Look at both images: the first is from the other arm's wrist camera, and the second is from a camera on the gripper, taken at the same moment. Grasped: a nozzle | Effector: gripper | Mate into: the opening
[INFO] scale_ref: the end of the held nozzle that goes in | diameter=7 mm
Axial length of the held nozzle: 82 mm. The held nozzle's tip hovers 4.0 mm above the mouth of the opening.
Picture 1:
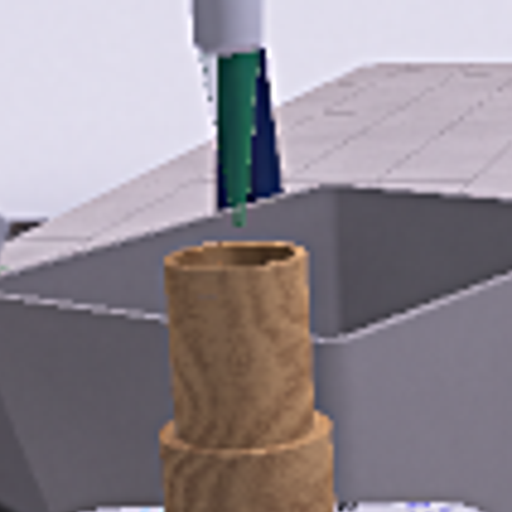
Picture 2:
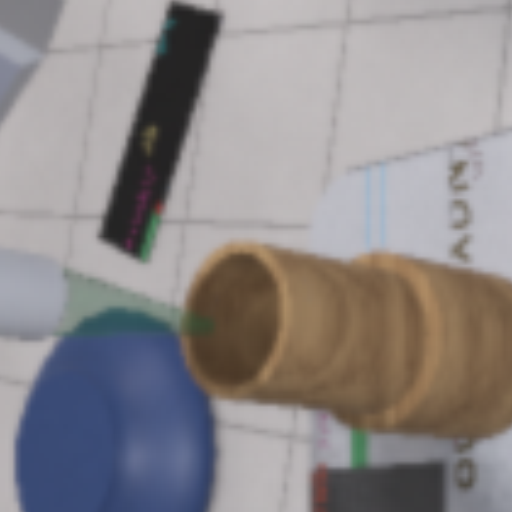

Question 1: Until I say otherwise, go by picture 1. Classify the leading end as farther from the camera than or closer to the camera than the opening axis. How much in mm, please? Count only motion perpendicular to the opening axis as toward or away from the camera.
Closer, 1.3 mm

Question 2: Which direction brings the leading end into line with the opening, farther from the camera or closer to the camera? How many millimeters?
Farther, 1.3 mm
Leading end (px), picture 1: [239, 225]
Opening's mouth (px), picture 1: [234, 255]
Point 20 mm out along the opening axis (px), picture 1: [225, 90]
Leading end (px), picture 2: [210, 326]
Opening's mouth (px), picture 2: [233, 319]
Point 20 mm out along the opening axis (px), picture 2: [82, 295]
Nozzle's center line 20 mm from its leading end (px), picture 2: [54, 301]
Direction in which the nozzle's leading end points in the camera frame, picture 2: [0.70, 0.21, 0.68]
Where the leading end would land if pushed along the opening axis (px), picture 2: [239, 330]
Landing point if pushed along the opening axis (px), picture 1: [241, 257]
